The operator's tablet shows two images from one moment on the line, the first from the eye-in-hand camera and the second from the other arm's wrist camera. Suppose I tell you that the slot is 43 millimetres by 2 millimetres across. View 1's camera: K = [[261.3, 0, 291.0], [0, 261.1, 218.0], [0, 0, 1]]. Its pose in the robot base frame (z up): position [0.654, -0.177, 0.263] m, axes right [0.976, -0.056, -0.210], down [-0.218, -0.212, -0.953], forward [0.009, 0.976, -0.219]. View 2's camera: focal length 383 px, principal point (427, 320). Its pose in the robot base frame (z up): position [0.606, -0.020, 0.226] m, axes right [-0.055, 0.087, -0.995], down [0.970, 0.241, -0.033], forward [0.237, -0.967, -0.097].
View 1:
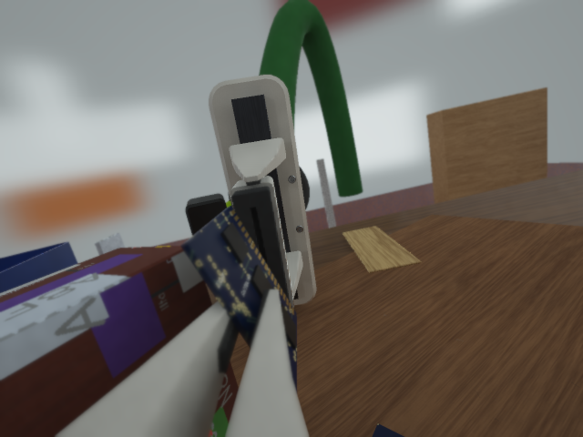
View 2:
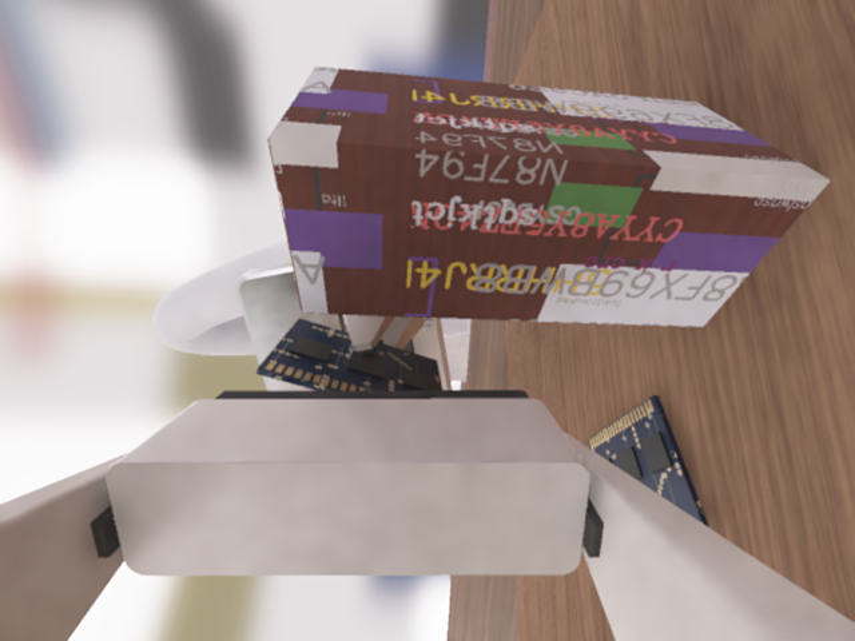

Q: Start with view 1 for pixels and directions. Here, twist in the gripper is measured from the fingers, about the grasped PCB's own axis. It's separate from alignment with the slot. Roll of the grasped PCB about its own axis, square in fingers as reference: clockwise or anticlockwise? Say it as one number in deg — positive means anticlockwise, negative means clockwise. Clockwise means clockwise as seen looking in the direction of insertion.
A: 29

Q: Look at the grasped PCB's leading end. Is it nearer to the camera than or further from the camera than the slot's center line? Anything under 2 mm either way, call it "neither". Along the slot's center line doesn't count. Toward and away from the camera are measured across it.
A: nearer

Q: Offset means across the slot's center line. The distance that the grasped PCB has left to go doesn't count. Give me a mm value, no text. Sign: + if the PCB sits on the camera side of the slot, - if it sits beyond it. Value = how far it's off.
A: 6.0

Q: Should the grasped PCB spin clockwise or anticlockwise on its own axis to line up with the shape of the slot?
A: clockwise

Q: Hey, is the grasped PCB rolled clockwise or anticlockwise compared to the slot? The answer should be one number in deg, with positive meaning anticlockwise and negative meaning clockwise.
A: 20

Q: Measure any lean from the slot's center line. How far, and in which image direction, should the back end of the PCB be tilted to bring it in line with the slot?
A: 5° to the right

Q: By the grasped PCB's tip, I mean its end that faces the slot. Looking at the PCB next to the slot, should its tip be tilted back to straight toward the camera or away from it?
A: Its tip should be tilted back toward the camera.

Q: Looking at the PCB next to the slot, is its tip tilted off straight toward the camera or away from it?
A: Its tip is tilted off away from the camera.
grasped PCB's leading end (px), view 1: (263, 263)
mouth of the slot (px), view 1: (264, 262)
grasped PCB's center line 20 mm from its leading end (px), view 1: (254, 296)
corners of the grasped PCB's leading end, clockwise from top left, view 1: (227, 208), (231, 205), (296, 312), (292, 314)
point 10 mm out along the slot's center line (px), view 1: (263, 275)
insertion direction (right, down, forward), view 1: [-0.07, -0.29, 0.95]
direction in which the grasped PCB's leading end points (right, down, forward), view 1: [0.02, -0.25, 0.97]
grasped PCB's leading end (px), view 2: (356, 398)
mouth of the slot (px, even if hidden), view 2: (375, 423)
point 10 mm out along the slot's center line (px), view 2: (381, 399)
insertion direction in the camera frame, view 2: [0.00, 0.24, -0.97]
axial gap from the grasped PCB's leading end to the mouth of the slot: 12.9 mm
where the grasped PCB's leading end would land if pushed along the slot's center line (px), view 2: (343, 429)
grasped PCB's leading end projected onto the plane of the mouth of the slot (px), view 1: (264, 247)
